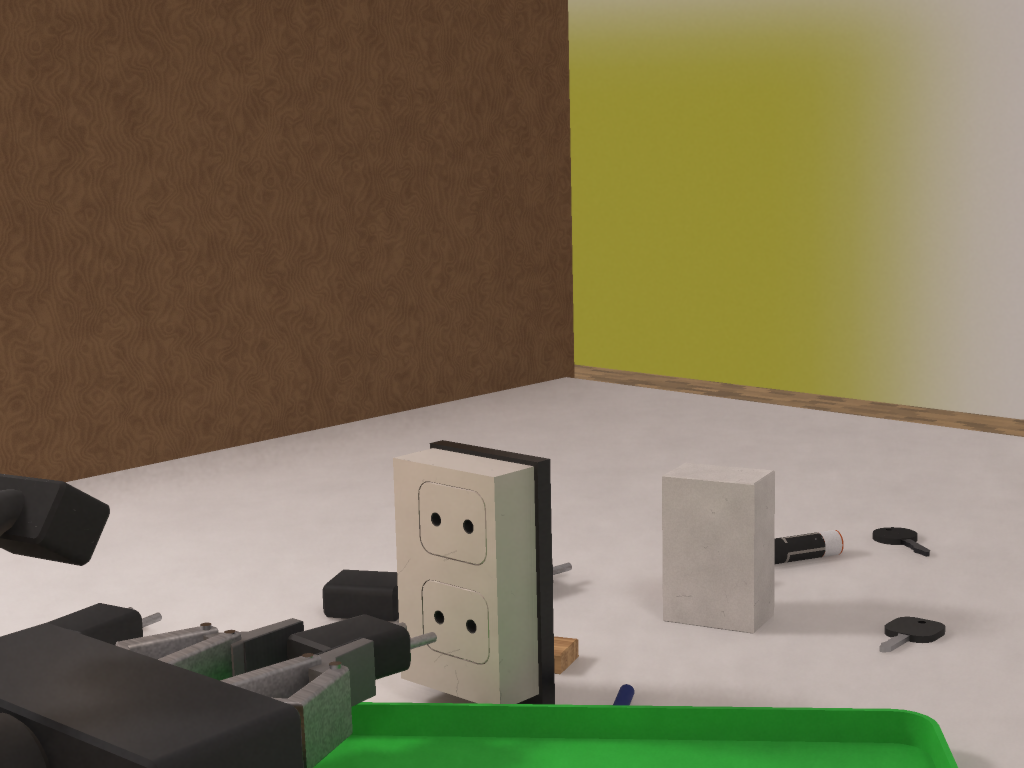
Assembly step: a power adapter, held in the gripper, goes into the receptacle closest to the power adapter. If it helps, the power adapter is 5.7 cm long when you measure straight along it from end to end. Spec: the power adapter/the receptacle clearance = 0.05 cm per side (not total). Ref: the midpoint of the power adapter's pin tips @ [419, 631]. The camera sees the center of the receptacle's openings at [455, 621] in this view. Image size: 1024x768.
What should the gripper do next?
Tilt the power adapter's rear end 2.5° toward the bottom of the picture and 2.7° to the near side, pivoting on its tip. Move the power adapter 1.1 mm toward the bottom of the picture and 4.5 mm to the near side. Then guide it straight in.
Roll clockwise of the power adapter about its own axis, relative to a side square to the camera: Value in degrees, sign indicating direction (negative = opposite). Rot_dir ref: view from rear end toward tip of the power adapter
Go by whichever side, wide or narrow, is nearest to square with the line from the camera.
22.7
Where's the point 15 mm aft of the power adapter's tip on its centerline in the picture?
[391, 640]
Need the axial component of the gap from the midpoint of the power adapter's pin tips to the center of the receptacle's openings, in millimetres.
16.6
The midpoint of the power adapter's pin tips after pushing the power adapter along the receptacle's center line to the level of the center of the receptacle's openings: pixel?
[447, 621]
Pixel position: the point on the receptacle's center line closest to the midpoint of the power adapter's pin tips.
[426, 632]
